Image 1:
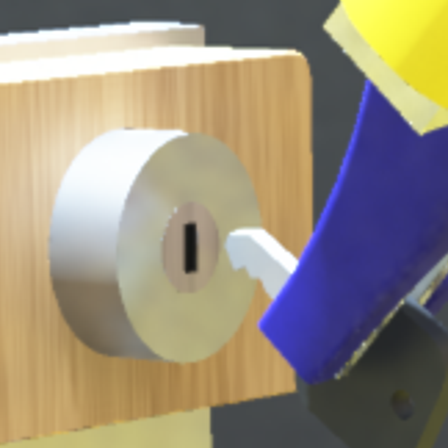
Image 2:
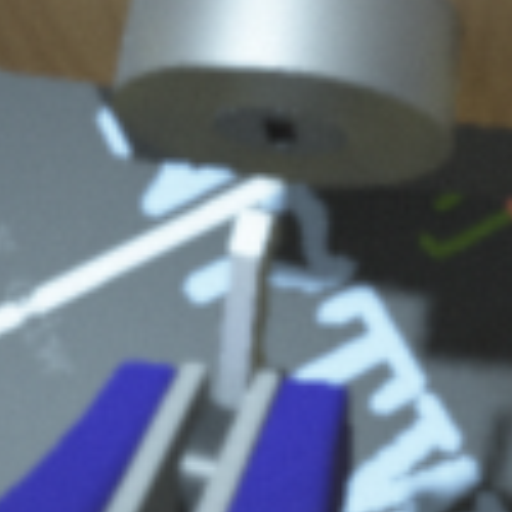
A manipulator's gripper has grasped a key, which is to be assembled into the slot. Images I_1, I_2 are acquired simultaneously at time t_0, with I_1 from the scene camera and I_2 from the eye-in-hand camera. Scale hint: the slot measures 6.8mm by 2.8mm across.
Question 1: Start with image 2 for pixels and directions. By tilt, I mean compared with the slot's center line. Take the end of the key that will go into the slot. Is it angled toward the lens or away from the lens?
Toward the lens
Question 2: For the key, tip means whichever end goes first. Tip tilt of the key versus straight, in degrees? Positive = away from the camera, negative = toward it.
-33°
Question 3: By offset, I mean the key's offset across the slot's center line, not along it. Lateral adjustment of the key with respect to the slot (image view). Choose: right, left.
Right
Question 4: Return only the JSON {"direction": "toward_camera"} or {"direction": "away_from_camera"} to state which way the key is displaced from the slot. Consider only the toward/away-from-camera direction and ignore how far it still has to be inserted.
{"direction": "toward_camera"}
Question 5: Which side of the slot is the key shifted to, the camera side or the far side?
The camera side, 2 mm.
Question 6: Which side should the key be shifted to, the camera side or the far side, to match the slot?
The far side, 2 mm.
